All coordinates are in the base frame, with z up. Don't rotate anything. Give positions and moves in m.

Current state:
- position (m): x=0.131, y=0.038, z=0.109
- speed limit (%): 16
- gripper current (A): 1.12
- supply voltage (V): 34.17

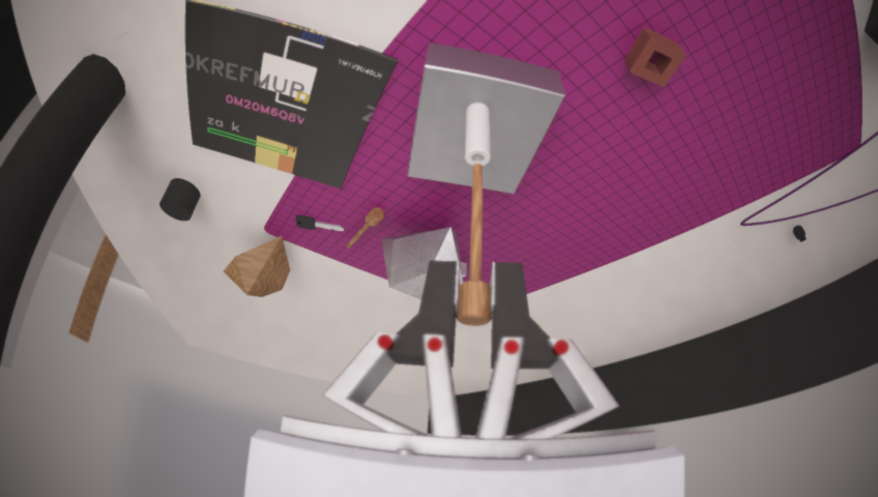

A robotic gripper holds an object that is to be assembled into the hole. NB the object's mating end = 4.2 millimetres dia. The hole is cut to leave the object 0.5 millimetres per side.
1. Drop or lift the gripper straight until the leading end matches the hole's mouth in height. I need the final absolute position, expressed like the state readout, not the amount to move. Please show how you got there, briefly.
Now at x=0.131, y=0.038, z=0.109
Move by x=0.000, y=0.000, z=-0.003
x: 0.131 + 0.000 = 0.131
y: 0.038 + 0.000 = 0.038
z: 0.109 - 0.003 = 0.106
Answer: x=0.131, y=0.038, z=0.106
